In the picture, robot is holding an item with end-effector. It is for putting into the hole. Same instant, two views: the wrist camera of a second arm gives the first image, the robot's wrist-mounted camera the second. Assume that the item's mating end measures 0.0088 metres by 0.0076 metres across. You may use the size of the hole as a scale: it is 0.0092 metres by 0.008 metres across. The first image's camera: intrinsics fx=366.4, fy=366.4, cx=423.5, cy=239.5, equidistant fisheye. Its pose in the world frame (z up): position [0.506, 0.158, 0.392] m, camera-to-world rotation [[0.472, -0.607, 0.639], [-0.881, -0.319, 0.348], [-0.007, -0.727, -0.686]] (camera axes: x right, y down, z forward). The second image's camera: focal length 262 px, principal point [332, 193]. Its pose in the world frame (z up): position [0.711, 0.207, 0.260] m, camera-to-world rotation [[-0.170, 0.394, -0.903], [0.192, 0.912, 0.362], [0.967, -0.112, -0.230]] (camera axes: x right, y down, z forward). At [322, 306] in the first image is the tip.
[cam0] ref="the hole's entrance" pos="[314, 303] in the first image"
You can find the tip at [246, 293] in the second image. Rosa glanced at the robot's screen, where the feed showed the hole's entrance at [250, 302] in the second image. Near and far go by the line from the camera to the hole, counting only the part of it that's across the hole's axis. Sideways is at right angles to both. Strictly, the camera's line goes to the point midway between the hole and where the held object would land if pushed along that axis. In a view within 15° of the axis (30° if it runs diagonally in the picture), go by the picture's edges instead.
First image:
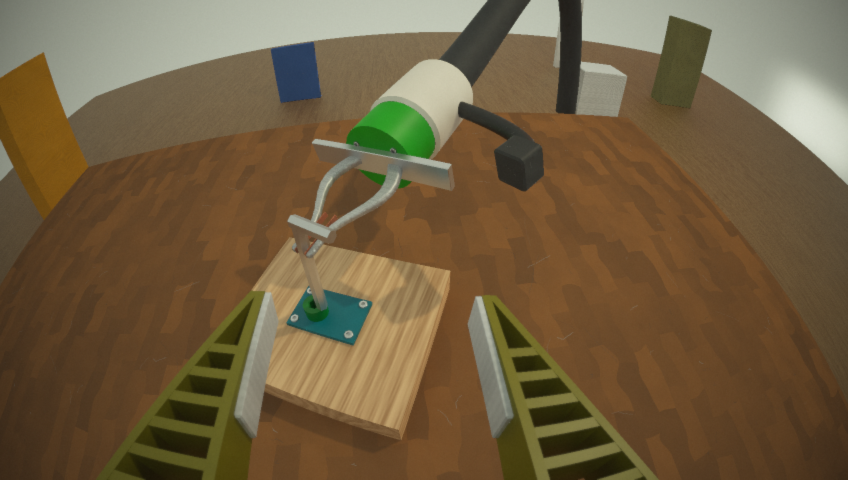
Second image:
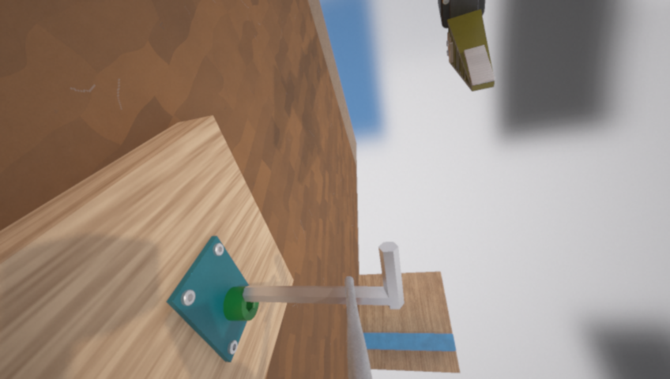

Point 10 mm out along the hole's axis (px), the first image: [311, 295]
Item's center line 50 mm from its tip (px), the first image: [307, 259]
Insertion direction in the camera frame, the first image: [0.01, 0.73, 0.69]
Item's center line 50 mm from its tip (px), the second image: [332, 294]
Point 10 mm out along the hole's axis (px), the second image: [266, 302]
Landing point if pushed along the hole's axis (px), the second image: [246, 293]
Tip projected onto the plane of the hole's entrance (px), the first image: [322, 306]
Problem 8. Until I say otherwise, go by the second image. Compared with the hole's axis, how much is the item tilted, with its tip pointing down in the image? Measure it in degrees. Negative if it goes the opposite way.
-2
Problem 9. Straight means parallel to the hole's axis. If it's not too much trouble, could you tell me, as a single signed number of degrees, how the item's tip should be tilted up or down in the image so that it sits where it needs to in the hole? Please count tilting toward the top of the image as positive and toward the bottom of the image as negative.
-2°
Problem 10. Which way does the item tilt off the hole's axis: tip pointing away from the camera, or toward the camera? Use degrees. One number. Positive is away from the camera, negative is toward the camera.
1
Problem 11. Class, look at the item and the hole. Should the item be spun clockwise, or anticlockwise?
anticlockwise
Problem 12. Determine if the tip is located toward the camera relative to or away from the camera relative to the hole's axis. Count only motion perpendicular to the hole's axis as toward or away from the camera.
Toward
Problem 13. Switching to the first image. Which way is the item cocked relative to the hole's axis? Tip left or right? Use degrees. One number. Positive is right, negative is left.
-1
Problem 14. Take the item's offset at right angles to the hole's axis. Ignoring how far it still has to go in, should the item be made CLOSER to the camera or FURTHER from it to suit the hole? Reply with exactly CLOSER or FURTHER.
FURTHER
